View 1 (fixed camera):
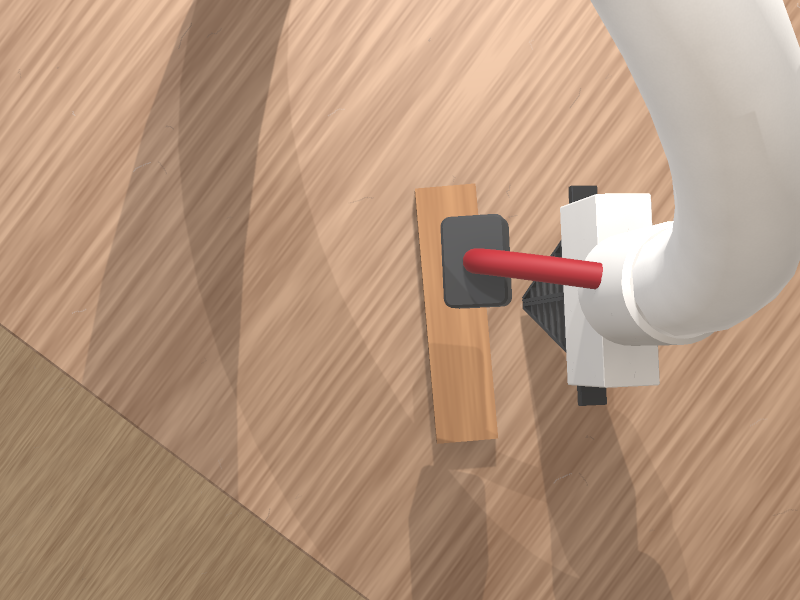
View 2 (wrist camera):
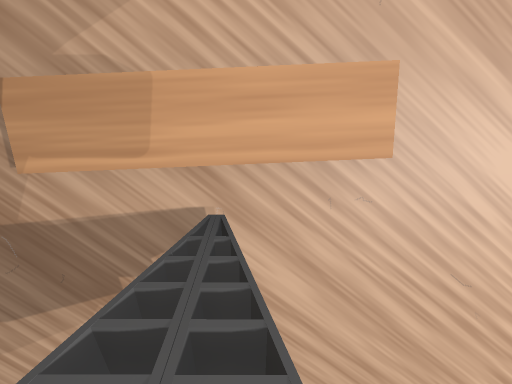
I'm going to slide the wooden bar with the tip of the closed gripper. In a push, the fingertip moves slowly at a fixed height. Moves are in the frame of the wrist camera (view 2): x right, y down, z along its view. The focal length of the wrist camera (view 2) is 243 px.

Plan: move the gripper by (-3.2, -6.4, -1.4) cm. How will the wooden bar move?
It slides, and turns clockwise by about 25° (seen from above).

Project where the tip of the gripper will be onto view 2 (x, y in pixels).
(141, 89)

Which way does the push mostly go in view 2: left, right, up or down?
up

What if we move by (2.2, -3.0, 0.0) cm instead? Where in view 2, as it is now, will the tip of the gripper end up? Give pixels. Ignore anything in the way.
(260, 167)

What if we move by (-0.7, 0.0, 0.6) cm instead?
(205, 224)

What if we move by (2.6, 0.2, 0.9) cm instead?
(266, 226)

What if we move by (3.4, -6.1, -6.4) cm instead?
(314, 19)

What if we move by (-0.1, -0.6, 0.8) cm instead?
(217, 213)
